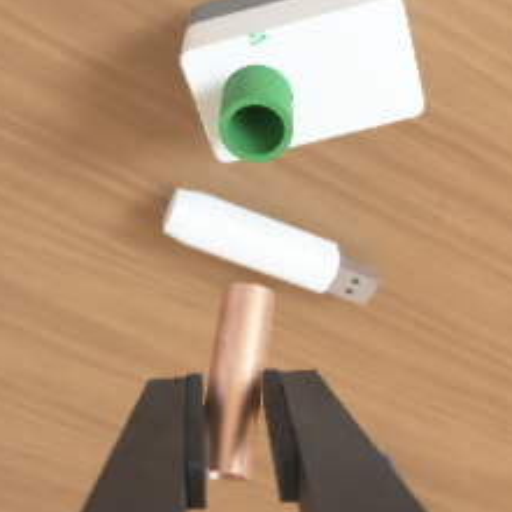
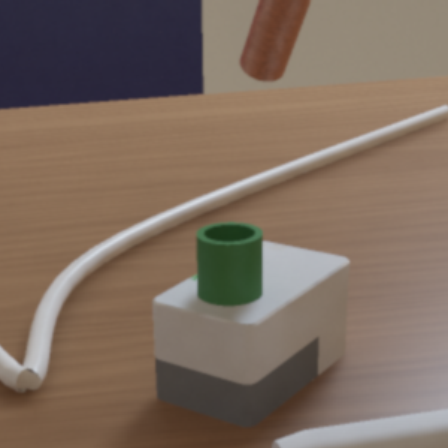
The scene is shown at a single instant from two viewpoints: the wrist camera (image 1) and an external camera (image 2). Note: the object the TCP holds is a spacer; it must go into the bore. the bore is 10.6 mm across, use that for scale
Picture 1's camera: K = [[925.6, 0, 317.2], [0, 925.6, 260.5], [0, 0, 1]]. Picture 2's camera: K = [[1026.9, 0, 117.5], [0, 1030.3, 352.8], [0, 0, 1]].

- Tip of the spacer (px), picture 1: (248, 292)
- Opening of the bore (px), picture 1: (256, 130)
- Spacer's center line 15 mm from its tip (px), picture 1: (235, 383)
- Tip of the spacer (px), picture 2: (262, 65)
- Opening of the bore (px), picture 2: (229, 233)
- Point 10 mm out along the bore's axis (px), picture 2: (229, 185)
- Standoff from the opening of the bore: 34.9 mm
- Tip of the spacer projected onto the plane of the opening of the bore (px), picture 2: (260, 246)
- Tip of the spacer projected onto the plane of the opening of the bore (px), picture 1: (253, 177)

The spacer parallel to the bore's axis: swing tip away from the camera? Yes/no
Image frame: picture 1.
Yes

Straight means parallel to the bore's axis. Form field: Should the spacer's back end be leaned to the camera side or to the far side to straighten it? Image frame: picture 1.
The back end should be leaned 32.0° to the camera side.

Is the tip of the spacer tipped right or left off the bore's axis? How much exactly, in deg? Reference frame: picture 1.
5.4° right

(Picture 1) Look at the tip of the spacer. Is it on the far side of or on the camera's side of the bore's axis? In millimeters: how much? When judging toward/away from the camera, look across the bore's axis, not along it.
10.1 mm to the far side

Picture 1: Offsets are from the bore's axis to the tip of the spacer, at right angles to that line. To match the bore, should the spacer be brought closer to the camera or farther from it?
Closer

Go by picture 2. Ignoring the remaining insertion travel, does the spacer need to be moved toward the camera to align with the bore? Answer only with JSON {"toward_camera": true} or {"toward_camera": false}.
{"toward_camera": false}

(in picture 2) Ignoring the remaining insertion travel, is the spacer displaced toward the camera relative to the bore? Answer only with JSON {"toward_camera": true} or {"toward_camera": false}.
{"toward_camera": true}
